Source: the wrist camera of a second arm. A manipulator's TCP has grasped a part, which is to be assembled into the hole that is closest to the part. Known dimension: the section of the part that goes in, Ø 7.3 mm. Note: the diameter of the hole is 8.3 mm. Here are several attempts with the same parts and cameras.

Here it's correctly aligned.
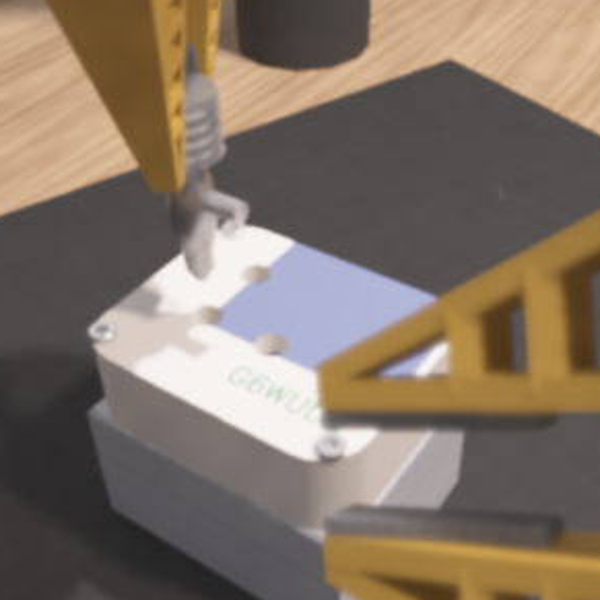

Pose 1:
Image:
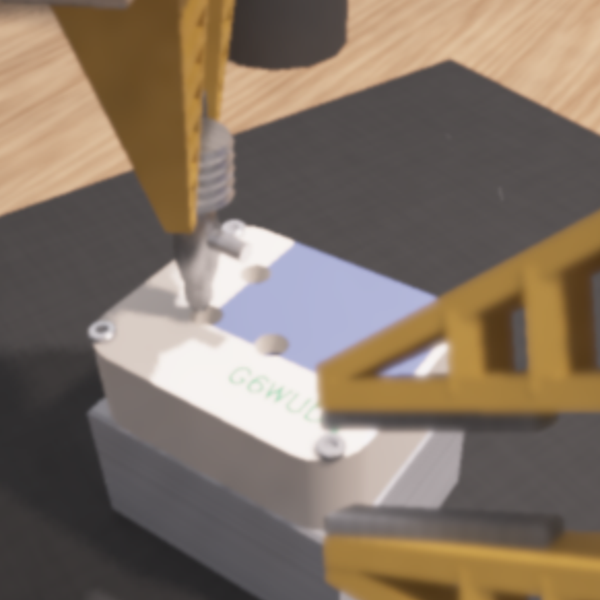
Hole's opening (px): (206, 315)
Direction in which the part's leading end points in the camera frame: [-0.06, 0.75, 0.66]

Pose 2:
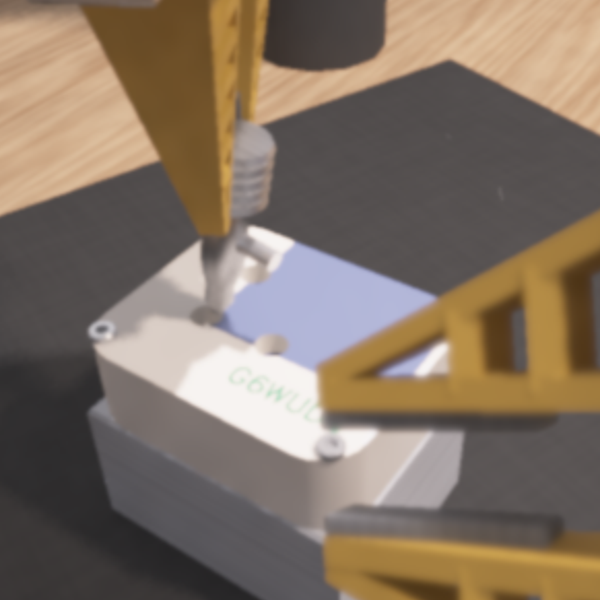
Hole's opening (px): (206, 315)
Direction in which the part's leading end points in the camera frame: [-0.15, 0.74, 0.66]

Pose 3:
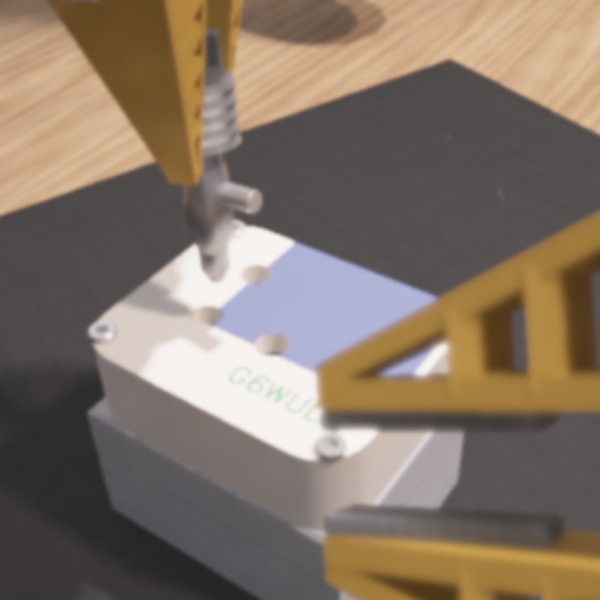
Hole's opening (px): (206, 315)
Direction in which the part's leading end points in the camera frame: [0.04, 0.86, 0.51]
